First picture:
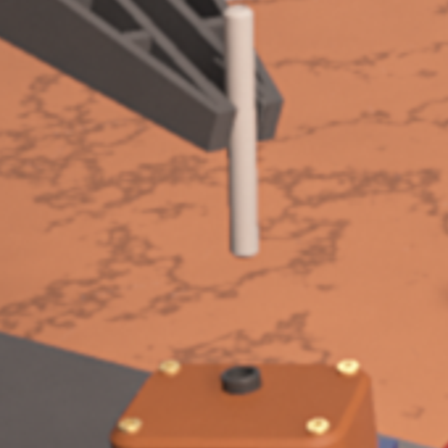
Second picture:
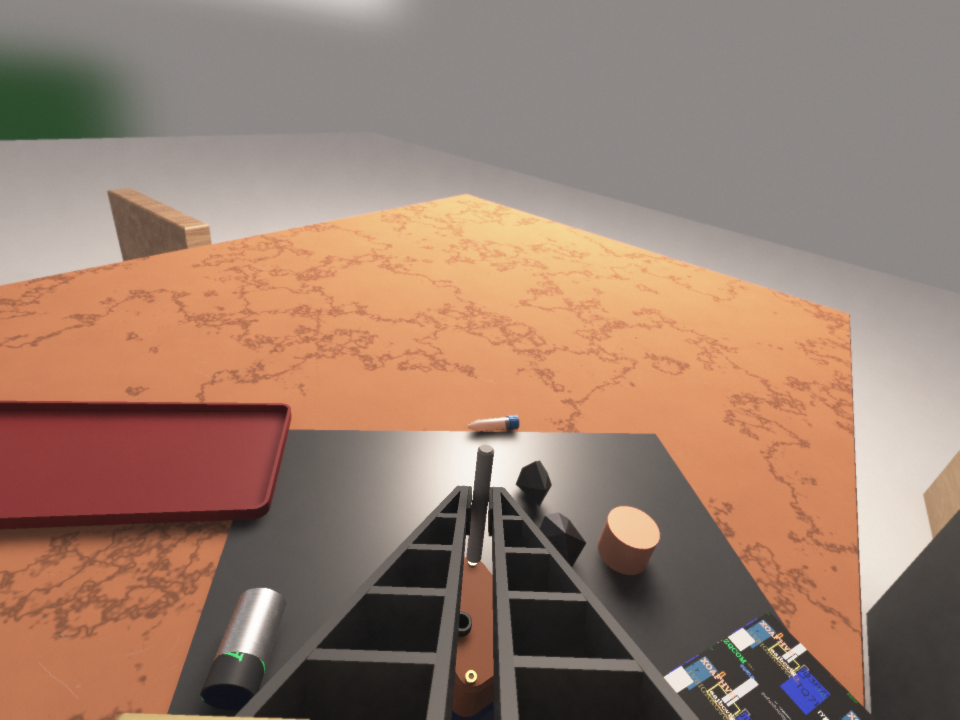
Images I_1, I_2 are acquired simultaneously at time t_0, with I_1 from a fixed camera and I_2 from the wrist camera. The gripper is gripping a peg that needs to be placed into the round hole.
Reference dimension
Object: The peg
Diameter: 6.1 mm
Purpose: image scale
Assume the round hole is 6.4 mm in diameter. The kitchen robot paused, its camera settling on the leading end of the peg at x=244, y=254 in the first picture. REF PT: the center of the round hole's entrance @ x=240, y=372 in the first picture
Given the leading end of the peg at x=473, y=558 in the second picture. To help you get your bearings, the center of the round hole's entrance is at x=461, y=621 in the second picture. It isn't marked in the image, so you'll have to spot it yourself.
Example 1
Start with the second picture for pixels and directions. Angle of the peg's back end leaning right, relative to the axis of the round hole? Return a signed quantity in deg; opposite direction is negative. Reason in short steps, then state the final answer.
Tip at x=473, y=558
50 mm back along its center line: x=484, y=460
If it were straight, that would be at x=492, y=468
The difference has a component of 9.2 px left
At about 2.78 px/mm, that's 9.2 / 2.78 = 3.3 mm
Its back end leans asin(3.3 / 50) = 4° that way, so its tip points right
Final answer: -4
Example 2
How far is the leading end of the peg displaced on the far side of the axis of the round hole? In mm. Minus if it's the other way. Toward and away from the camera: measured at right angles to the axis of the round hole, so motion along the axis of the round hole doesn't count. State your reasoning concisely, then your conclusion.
The second picture: tip at x=473, y=558, round hole at x=461, y=621
The first picture: tip at x=244, y=254, round hole at x=240, y=372
Let g be the gap along the axis, d the offset away from the second picture's camera, and s the offset to the right in the second picture
s ≈ -0.5 mm
In the second picture it looks 22.8 mm out along the axis: 0.52 g + 0.85 d = 22.8
In the first picture it looks 25.3 mm out along the axis: 0.91 g - 0.37 d - 0.19 s = 25.3
Solving: g = 30.9 mm, d = 7.9 mm
Final answer: +7.9
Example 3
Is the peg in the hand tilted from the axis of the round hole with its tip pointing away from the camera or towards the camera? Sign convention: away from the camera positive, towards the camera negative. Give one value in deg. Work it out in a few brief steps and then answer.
If it were straight, the peg would be seen about 37° from end-on
It's seen about 41° from end-on
Its back end leans 41 - 37 = 4° away from the camera, so its tip points towards the camera
Final answer: -4
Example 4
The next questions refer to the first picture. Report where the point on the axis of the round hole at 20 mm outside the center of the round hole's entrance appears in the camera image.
x=229, y=290
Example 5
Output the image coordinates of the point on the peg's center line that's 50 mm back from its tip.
x=238, y=34
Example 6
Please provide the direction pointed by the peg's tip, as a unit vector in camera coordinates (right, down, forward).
[-0.01, 0.93, 0.36]
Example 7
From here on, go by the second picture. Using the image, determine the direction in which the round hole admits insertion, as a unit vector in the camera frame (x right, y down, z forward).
[-0.14, 0.86, 0.50]
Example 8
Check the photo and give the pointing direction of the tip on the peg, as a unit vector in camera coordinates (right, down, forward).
[-0.09, 0.90, 0.43]
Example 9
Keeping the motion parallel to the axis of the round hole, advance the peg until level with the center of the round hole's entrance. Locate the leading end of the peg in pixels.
x=464, y=603
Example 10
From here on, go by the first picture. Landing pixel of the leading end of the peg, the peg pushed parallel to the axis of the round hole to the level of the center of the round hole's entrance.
x=259, y=382
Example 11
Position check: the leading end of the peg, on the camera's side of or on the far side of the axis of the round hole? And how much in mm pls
camera's side, 6.8 mm
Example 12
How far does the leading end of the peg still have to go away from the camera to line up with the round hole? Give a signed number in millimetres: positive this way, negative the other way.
+6.8
